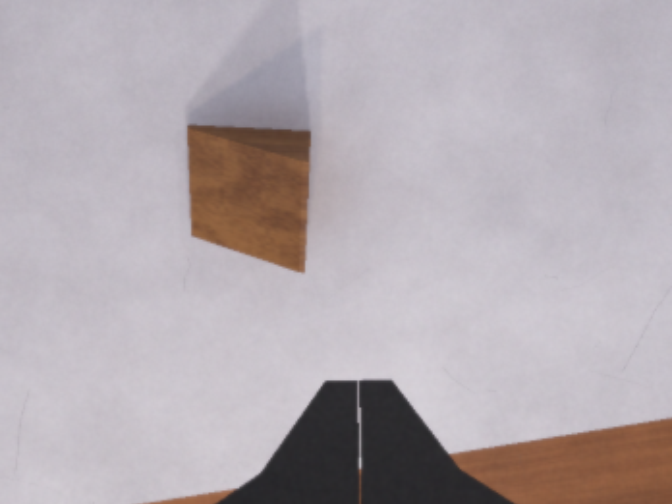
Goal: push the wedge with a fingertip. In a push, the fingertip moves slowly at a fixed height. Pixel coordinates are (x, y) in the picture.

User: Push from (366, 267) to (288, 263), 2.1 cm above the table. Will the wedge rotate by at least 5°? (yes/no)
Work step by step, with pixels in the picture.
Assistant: In the picture, it goes mostly left.
The center of mass is at (263, 195). Projected to the push's height, it's at (261, 210).
The push's line passes below the center of mass.
Pushing left, below the center of mass, turns it clockwise.
Answer: yes
